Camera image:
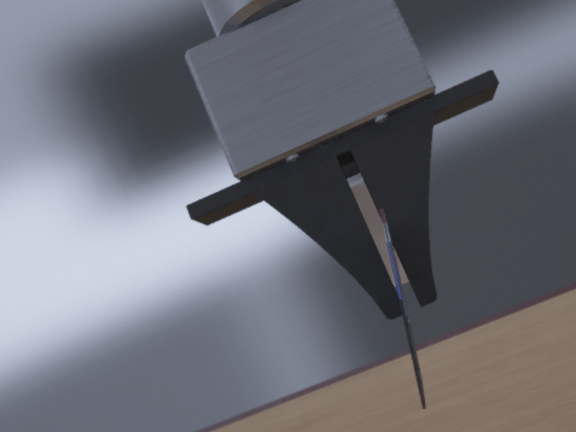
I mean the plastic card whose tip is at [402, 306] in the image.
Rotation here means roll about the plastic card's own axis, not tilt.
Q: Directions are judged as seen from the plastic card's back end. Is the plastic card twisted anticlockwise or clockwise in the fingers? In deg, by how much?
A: 11.9° anticlockwise

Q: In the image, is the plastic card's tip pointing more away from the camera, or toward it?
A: toward

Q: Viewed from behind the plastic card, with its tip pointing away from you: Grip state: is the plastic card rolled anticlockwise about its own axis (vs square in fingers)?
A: yes

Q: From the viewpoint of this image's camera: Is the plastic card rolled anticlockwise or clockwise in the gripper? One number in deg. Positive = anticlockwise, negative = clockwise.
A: -11.9

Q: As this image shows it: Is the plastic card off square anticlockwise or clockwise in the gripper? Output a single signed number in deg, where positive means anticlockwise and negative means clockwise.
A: -11.9
